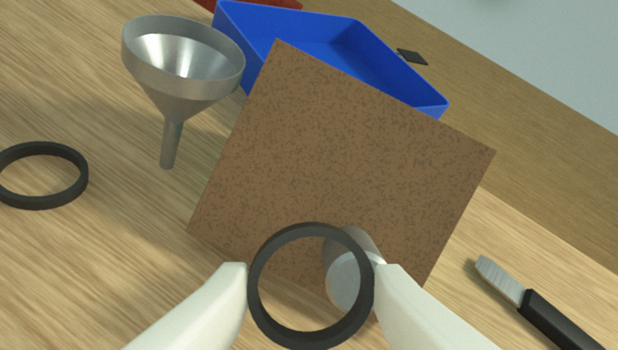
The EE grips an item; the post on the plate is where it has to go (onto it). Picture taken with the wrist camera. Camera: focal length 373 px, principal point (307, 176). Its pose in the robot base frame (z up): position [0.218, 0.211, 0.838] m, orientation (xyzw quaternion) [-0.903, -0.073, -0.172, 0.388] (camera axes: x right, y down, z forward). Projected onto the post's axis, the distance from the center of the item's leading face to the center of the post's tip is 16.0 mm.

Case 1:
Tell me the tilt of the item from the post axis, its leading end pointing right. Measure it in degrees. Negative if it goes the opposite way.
-6
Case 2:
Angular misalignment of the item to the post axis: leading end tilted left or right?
Left
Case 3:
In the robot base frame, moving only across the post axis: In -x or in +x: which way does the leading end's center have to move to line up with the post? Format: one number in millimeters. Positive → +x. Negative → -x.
+19.6
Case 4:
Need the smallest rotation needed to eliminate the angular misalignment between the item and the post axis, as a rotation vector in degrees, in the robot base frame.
[3, -4, -4]
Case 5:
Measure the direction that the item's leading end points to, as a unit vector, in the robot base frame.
[0.13, 0.78, -0.61]
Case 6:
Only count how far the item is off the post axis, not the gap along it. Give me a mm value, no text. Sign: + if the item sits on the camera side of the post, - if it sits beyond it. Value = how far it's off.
11.3
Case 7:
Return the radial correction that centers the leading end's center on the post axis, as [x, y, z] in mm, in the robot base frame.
[19.6, -4.7, 1.1]
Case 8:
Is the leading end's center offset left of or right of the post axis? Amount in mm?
Left, 16.7 mm
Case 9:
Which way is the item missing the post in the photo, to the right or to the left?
It's missing it to the left.
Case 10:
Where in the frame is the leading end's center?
(309, 281)
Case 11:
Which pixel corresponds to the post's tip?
(359, 285)
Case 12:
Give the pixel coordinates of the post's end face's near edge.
(354, 257)
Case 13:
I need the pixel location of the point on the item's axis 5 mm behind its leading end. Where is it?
(311, 287)
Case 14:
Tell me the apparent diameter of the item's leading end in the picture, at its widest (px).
123 px
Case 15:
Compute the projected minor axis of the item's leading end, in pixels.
117 px
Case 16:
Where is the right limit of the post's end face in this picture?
(388, 279)
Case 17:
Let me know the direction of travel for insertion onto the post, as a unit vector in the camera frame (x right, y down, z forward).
[0.00, -0.11, 0.99]
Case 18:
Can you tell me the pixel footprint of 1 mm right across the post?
2.7
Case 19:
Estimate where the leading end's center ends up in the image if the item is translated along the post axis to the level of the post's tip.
(309, 265)
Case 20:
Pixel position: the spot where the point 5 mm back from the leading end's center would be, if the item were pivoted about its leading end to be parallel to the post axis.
(309, 288)
